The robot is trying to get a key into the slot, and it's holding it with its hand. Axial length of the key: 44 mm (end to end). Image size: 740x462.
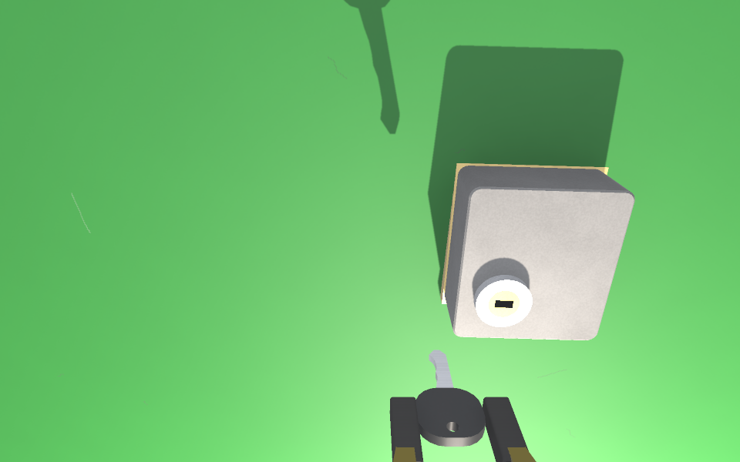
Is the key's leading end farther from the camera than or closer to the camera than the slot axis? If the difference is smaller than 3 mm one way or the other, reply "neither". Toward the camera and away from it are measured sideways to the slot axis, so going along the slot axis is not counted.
Farther

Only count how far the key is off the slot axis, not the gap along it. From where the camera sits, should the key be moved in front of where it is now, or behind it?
in front

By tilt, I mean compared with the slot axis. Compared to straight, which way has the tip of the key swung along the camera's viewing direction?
Away from the camera

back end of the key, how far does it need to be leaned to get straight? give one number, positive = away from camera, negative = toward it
+2°

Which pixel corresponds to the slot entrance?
(503, 304)

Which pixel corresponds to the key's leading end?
(436, 352)

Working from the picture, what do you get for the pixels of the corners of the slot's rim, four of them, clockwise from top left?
(495, 300), (513, 300), (512, 307), (494, 307)

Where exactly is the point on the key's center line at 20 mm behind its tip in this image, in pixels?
(443, 387)

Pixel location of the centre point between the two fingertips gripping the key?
(448, 405)

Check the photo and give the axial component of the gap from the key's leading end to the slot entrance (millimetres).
10

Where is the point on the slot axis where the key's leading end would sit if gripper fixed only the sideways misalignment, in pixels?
(510, 319)

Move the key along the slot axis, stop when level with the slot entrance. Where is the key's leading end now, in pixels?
(433, 336)

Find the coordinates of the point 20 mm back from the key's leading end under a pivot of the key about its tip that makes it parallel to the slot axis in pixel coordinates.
(442, 389)

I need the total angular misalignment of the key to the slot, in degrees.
2
